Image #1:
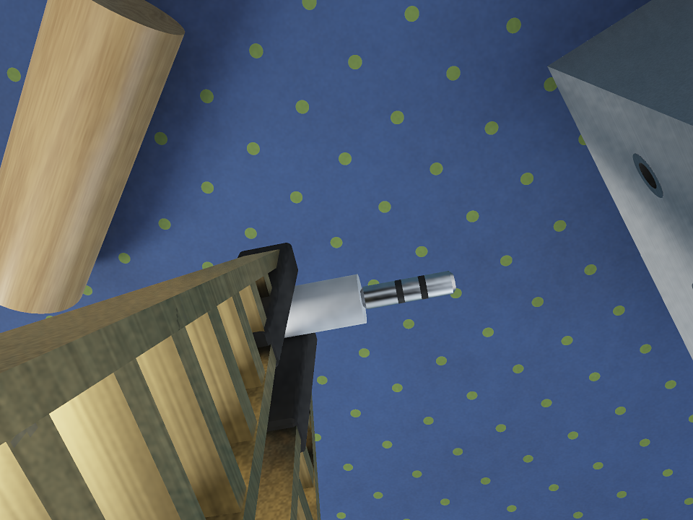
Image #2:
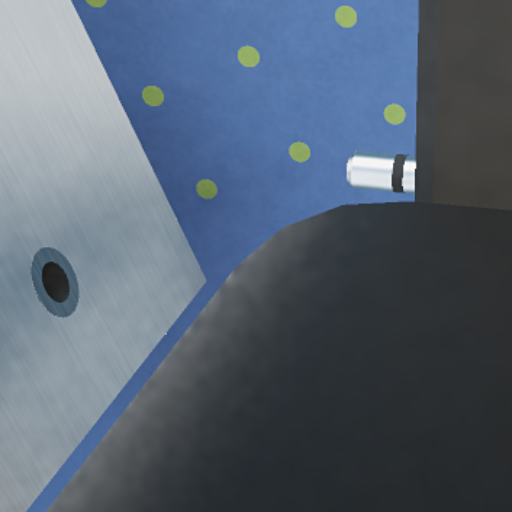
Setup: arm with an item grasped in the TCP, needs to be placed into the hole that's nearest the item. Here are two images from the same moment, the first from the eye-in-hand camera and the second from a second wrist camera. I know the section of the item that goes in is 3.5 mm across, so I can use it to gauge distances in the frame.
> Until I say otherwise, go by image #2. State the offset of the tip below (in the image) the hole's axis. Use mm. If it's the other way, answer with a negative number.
-2.4
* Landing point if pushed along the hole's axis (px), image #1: [642, 178]
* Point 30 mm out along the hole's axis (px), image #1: [444, 287]
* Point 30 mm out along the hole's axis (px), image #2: [361, 192]
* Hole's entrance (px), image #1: [648, 175]
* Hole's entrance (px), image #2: [55, 282]
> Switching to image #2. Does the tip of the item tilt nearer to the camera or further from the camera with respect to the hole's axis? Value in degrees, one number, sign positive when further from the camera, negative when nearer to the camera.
-4.5
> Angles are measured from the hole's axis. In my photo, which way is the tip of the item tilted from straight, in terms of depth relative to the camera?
Toward the camera
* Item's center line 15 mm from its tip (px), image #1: [355, 299]
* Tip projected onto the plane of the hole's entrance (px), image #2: [62, 253]
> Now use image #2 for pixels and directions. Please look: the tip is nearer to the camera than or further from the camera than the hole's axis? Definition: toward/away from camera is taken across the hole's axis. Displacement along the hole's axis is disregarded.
Further
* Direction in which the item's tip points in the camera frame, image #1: [0.98, -0.19, -0.09]
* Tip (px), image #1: [454, 281]
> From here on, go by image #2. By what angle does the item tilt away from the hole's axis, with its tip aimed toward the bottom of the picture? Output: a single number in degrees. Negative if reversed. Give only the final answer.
-21.6
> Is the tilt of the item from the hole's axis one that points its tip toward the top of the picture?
Yes
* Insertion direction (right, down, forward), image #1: [0.83, -0.49, -0.26]
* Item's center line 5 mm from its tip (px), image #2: [404, 173]
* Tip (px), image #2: [350, 168]
